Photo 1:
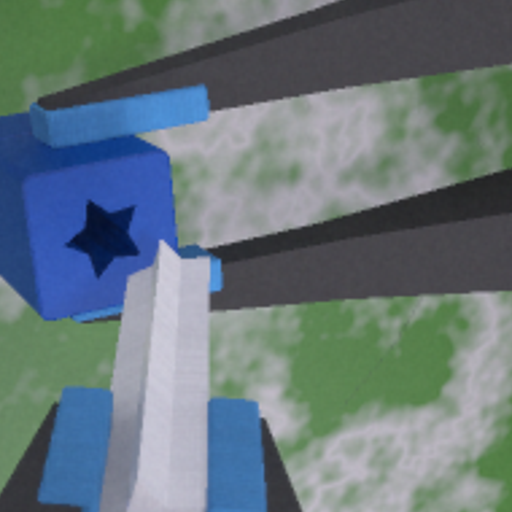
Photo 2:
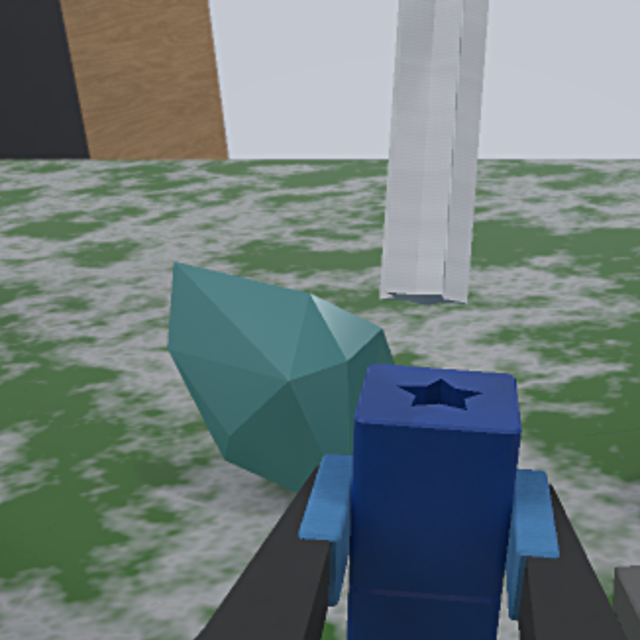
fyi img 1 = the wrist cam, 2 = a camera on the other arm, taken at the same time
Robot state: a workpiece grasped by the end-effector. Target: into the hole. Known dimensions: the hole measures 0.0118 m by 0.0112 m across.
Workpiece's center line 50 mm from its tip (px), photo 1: [160, 443]
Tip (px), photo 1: [171, 279]
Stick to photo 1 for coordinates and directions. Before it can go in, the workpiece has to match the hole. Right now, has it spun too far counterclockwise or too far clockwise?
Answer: clockwise
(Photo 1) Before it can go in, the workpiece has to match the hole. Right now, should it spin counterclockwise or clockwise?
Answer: counterclockwise
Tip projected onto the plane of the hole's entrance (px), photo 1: [135, 253]
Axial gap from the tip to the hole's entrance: 14 mm
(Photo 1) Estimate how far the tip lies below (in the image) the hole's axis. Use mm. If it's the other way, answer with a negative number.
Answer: 3
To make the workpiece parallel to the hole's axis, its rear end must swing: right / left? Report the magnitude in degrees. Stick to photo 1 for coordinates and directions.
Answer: Right, 23°
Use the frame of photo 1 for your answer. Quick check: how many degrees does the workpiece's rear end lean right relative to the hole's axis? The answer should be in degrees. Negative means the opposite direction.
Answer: -23
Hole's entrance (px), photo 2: [440, 394]
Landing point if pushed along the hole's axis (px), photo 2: [413, 404]
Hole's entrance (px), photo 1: [105, 237]
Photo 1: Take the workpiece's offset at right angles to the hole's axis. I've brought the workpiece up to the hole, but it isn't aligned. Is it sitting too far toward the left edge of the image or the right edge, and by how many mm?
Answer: The right edge, 5 mm
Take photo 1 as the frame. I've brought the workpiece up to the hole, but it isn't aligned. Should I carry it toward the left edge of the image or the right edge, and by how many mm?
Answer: The left edge, 5 mm
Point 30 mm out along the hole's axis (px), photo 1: [186, 296]
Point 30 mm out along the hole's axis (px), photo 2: [458, 156]
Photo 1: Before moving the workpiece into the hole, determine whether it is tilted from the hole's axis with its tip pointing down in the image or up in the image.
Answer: Up
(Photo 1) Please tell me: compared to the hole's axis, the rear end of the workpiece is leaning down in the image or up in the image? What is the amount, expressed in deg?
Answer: Down, 3°
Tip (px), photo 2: [420, 299]
